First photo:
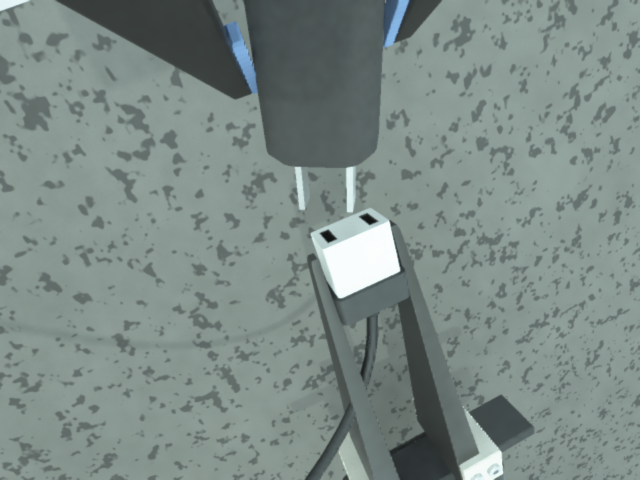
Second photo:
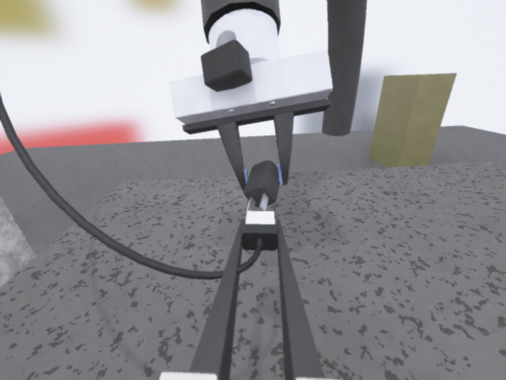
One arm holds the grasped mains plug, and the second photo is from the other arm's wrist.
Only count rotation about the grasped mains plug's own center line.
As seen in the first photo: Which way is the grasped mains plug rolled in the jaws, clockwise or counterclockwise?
clockwise
